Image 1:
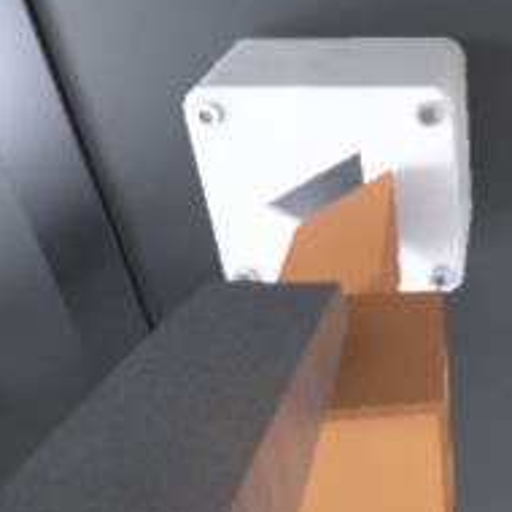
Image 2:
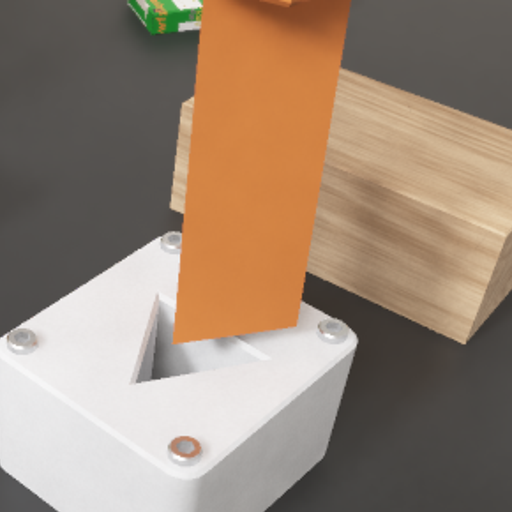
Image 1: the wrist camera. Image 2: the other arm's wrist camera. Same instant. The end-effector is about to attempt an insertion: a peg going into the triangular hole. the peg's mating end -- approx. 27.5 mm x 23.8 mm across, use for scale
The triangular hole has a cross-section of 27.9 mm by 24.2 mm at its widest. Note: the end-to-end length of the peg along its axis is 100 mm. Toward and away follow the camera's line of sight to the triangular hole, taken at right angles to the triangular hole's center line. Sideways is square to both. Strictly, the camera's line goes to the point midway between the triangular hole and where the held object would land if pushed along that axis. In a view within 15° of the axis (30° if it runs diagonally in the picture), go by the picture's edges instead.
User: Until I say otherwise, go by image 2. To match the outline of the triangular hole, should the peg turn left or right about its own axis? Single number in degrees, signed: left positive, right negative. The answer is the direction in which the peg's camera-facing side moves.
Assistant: 0
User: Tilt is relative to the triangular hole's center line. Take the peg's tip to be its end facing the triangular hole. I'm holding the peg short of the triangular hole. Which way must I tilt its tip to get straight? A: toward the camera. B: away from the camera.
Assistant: B
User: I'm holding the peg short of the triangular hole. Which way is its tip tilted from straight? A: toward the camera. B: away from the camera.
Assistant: A
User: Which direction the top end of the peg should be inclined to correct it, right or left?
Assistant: It should be inclined to the right.
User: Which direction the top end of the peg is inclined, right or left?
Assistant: It is inclined to the left.
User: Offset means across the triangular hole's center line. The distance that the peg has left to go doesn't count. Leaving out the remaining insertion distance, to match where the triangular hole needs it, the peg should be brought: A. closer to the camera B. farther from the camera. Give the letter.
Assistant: A
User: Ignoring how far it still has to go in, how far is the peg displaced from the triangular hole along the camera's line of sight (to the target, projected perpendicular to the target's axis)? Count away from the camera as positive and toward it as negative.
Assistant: +5 mm
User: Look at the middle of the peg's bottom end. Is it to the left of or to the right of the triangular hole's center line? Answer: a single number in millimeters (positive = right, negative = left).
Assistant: 6
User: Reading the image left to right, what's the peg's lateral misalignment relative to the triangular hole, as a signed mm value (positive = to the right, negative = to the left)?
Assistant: +6 mm
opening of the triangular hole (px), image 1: (333, 205)
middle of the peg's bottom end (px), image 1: (363, 223)
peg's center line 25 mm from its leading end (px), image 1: (354, 270)
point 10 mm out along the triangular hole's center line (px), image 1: (324, 227)
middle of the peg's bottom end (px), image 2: (220, 316)
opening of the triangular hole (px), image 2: (186, 343)
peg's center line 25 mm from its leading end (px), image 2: (233, 205)
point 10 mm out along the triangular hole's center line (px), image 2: (191, 306)
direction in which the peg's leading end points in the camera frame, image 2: [-0.02, 0.81, 0.59]
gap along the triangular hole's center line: 4 mm
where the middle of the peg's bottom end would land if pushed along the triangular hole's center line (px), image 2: (217, 331)
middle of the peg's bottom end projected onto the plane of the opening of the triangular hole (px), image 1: (366, 214)
